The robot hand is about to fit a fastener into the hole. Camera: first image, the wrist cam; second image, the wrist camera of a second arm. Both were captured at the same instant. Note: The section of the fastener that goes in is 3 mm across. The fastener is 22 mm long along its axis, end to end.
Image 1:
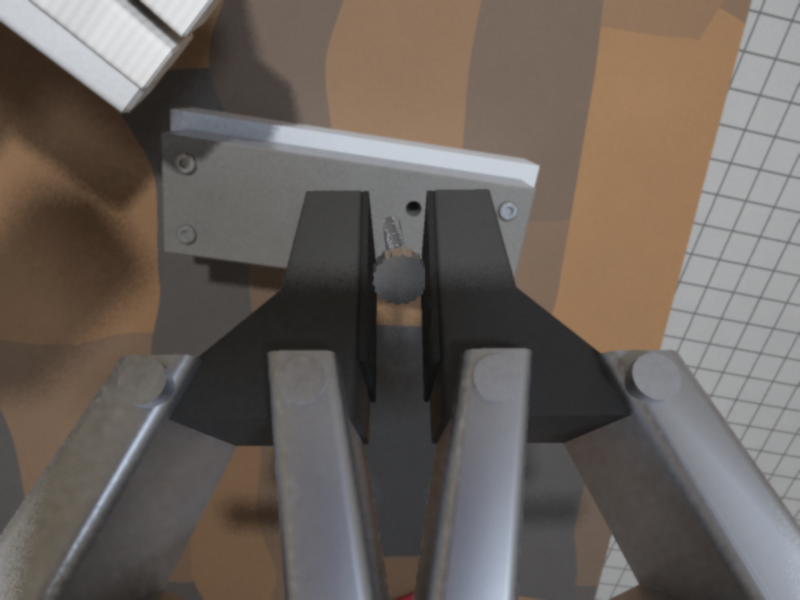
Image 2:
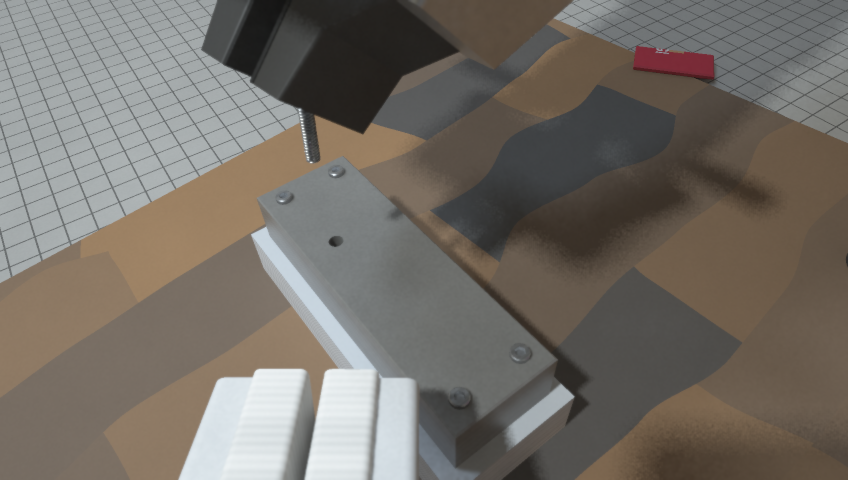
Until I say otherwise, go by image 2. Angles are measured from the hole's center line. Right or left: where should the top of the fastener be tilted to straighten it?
left

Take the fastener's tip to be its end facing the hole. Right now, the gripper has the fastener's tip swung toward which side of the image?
Left

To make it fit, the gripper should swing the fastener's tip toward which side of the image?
Right

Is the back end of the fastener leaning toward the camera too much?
No

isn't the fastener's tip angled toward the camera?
yes

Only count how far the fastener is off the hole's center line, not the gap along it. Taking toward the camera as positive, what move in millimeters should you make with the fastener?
-6.4 mm

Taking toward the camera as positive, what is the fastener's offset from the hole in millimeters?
6.4 mm
